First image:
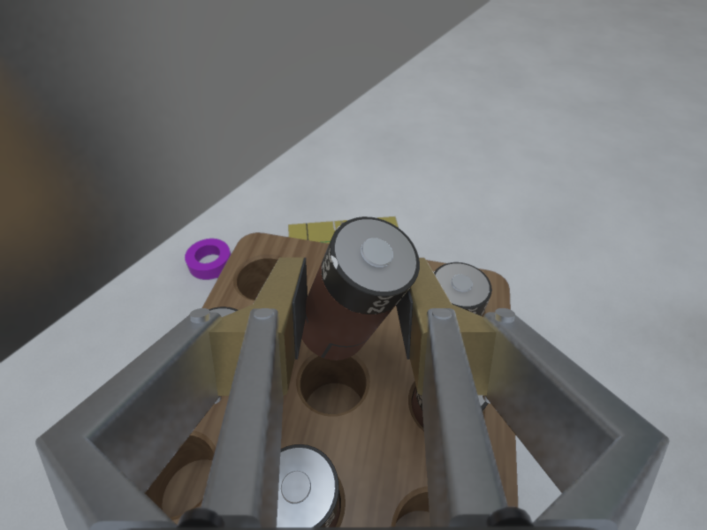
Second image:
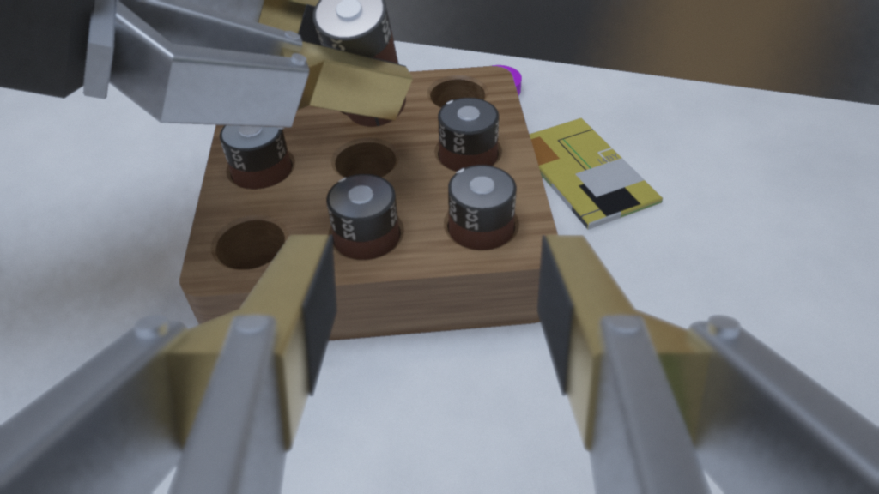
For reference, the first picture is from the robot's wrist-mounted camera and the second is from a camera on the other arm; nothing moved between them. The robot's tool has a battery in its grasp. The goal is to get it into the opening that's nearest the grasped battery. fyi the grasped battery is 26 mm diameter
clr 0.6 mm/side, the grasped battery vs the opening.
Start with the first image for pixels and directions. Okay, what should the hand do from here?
Swing the battery's rear end 14° left and 10° away from the camera, pivoting on its tip. Move the battery 0.7 mm left and 7.3 mm towards the camera. Then slide it straight in.
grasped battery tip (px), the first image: (333, 326)
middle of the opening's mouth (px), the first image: (333, 380)
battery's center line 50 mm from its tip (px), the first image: (376, 253)
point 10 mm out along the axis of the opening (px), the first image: (332, 368)
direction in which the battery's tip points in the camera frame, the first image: [-0.28, 0.52, 0.81]
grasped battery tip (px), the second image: (375, 101)
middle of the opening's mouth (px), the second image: (365, 158)
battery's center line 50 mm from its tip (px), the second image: (349, 10)
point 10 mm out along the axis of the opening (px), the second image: (362, 140)
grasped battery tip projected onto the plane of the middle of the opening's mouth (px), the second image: (381, 155)
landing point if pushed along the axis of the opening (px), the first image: (334, 364)
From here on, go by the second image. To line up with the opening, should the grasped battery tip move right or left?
left
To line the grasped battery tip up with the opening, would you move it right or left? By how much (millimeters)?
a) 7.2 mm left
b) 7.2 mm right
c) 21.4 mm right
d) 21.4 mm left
a
